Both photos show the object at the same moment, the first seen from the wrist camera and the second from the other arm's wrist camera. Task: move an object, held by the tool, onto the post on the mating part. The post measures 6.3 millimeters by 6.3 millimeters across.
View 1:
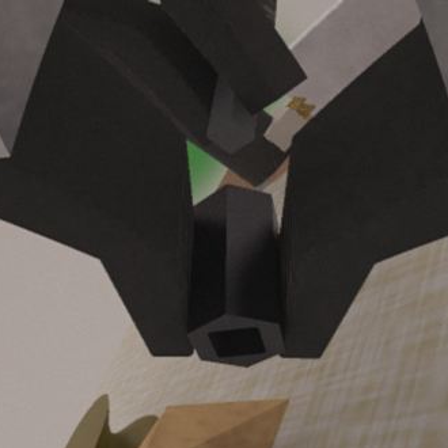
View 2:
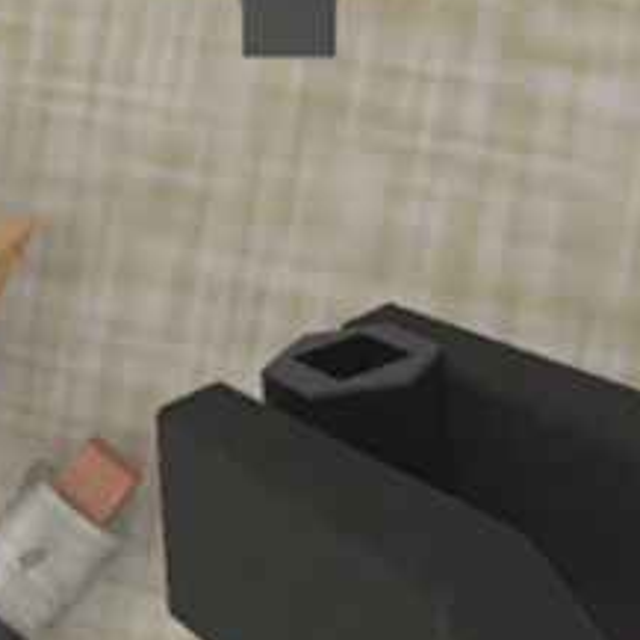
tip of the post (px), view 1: [230, 137]
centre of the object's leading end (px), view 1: [236, 213]
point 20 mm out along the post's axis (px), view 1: [219, 216]
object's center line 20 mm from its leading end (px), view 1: [237, 316]
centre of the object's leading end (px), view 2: [351, 356]
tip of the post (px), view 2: [289, 51]
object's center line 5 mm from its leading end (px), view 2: [358, 417]
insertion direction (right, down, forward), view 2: [0.00, -0.95, -0.31]
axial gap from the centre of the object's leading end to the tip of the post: 22.2 mm
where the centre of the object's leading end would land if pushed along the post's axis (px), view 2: [356, 52]
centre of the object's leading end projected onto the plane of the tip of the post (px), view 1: [247, 124]
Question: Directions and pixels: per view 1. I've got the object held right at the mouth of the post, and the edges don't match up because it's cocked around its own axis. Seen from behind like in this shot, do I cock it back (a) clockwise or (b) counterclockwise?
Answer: b
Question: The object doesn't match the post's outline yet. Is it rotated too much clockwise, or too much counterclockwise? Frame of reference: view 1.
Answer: It's rotated too much clockwise.
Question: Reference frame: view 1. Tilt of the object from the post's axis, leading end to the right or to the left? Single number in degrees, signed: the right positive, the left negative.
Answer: -4
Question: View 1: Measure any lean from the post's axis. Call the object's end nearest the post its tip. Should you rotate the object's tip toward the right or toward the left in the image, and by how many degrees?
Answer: Toward the right, 4°
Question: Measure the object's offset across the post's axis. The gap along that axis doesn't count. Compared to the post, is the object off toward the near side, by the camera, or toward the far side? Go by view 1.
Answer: Toward the near side, 3.8 mm.
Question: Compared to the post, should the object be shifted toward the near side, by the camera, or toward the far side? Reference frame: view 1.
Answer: Toward the far side, 3.8 mm.
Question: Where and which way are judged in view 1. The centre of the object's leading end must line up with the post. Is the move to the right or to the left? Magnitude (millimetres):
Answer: left, 2.7 mm
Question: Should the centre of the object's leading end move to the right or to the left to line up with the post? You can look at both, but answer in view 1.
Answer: left
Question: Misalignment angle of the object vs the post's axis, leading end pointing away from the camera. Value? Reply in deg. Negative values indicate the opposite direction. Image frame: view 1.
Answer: 5
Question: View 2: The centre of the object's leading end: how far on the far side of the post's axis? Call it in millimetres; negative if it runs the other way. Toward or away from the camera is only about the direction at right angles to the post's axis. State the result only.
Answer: -0.3
